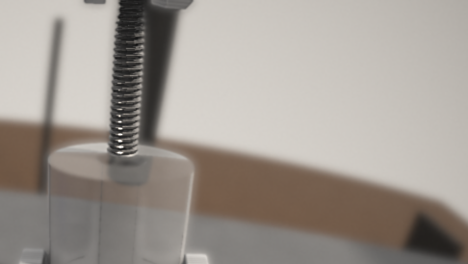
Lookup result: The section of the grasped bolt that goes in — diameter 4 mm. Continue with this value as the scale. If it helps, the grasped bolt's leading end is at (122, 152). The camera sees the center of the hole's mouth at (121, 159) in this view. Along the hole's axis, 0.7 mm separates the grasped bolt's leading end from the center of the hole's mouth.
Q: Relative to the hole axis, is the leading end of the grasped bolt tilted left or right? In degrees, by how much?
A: 0°

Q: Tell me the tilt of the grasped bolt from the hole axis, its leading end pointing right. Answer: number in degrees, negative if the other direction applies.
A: 0

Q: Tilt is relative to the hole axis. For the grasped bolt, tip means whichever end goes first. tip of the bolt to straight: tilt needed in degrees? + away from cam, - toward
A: -6°

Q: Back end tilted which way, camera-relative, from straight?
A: Toward the camera.

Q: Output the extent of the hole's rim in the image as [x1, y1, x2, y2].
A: [102, 154, 140, 164]

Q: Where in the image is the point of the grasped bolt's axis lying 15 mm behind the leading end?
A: (129, 32)

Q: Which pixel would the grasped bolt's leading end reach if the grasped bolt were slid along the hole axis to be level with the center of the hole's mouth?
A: (122, 158)

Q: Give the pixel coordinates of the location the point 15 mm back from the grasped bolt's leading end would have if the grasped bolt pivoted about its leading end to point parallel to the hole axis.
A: (129, 31)
